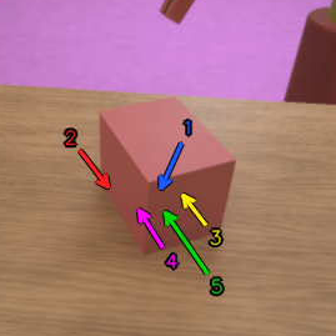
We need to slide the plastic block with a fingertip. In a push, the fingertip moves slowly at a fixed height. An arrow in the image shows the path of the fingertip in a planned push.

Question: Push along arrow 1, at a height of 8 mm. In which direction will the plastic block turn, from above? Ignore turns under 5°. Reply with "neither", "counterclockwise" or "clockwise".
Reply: counterclockwise
